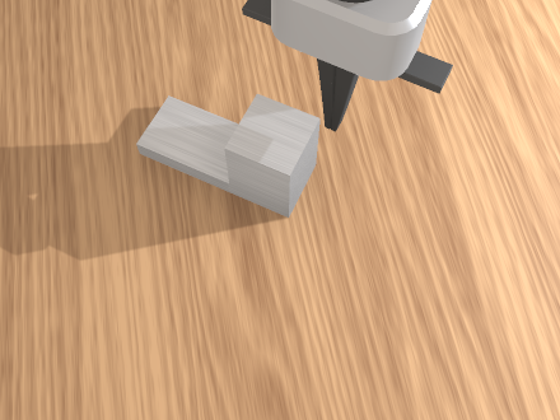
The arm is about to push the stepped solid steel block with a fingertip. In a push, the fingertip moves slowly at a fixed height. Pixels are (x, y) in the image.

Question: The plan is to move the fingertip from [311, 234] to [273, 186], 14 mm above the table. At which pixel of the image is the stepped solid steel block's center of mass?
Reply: [252, 153]

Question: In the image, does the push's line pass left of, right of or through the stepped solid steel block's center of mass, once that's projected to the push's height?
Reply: Through it

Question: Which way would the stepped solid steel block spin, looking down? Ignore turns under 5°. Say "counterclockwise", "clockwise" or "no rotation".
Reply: no rotation
